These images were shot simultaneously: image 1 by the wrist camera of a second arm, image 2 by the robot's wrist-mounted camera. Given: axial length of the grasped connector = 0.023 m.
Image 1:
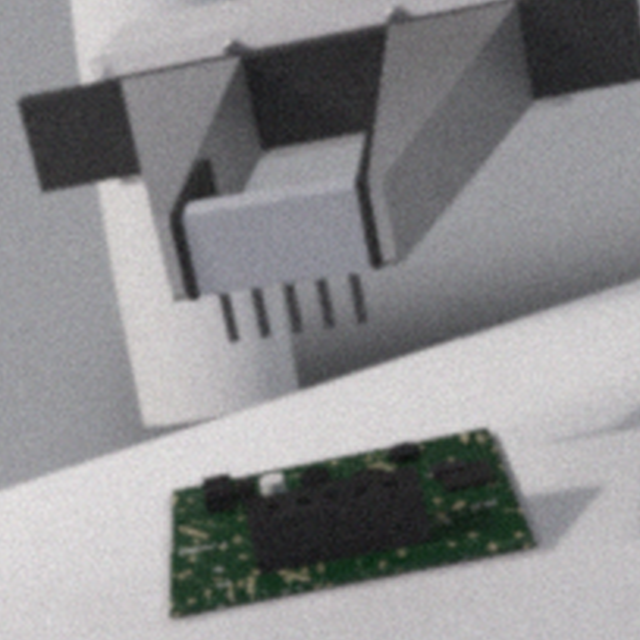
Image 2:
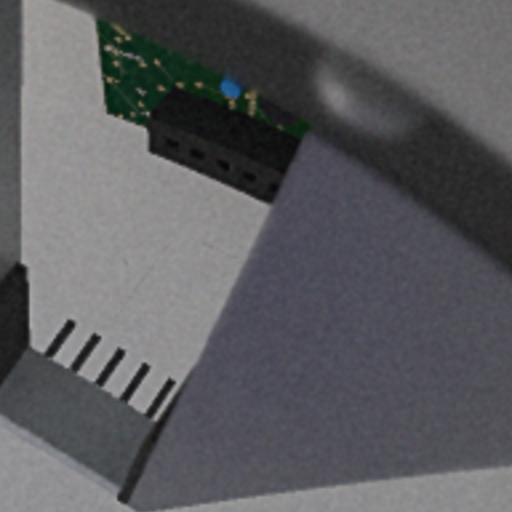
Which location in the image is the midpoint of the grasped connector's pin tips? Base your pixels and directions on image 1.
(298, 331)
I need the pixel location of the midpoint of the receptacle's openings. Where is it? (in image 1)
(332, 494)
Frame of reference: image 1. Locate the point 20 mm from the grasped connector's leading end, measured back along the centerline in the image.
(272, 210)
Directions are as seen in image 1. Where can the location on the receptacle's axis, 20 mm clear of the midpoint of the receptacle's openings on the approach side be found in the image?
(310, 389)
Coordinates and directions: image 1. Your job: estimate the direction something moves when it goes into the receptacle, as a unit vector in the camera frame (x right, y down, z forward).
[0.21, 0.91, 0.36]
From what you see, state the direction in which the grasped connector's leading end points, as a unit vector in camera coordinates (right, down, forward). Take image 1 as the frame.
[0.21, 0.91, 0.36]
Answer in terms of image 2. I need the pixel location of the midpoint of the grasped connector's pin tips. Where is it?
(122, 350)
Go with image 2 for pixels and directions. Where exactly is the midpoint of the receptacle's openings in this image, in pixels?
(222, 165)
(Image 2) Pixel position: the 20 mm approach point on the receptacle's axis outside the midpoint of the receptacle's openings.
(168, 239)
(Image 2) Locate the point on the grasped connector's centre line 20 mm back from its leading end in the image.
(60, 440)
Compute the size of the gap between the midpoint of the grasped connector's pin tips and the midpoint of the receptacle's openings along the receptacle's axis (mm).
36.2 mm
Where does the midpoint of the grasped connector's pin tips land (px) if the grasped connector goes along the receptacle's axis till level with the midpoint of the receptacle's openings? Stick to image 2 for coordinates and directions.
(218, 214)
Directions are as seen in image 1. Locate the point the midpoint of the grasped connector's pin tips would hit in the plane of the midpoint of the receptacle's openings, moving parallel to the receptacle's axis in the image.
(340, 533)
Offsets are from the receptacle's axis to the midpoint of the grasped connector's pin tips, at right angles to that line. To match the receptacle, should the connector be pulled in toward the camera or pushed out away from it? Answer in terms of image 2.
Pulled in
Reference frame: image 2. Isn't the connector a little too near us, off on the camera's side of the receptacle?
No
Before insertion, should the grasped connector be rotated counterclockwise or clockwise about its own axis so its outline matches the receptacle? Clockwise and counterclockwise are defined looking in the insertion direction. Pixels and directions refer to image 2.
counterclockwise
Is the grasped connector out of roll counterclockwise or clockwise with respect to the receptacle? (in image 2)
clockwise
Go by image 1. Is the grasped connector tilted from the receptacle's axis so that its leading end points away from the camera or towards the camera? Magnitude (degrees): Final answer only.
0 deg
